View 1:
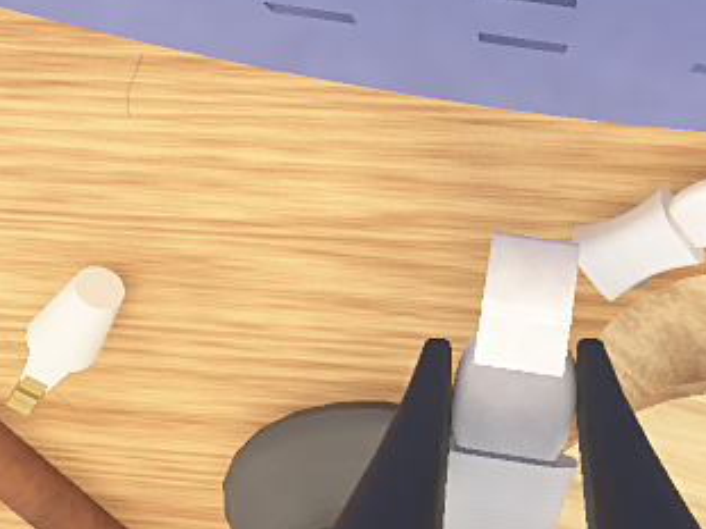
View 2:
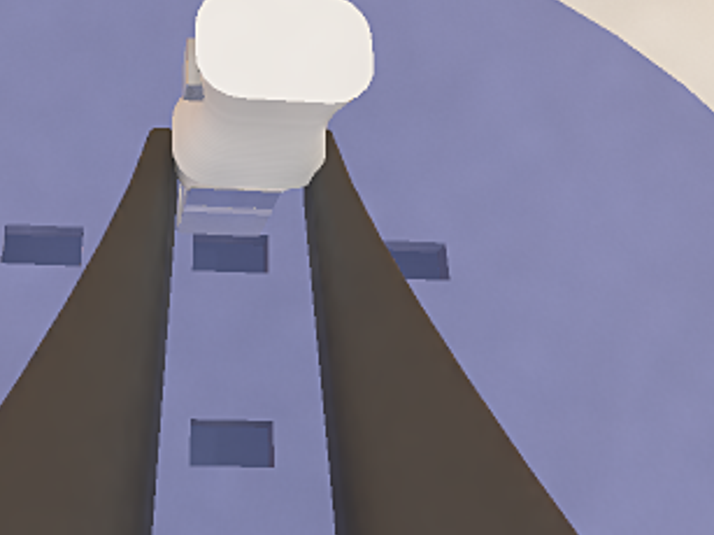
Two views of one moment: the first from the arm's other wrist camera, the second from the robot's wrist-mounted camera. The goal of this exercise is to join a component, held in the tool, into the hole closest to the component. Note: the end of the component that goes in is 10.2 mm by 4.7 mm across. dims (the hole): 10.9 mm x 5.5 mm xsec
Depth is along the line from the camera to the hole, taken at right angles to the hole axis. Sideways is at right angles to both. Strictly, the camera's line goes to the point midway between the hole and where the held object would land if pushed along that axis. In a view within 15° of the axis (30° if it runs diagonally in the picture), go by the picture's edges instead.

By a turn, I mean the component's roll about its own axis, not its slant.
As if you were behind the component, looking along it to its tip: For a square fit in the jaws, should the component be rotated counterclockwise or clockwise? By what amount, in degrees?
0 degrees
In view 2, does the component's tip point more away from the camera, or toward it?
Away
